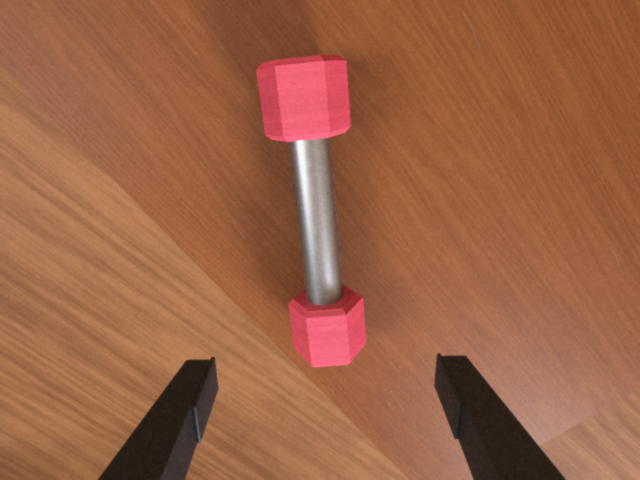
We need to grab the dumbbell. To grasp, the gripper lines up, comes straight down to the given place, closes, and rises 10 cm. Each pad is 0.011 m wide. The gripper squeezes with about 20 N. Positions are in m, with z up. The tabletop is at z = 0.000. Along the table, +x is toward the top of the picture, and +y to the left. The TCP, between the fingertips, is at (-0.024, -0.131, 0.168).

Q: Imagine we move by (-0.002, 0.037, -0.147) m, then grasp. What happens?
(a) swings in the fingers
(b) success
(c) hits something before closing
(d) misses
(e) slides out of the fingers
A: c

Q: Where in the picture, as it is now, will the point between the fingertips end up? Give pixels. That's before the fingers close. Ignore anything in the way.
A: (261, 220)

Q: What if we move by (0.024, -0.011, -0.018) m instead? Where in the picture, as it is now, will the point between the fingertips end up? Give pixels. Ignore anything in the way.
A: (361, 264)

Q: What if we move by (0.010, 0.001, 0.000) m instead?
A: (322, 340)

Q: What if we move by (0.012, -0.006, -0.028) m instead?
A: (342, 287)

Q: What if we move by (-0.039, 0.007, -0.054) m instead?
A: (308, 370)
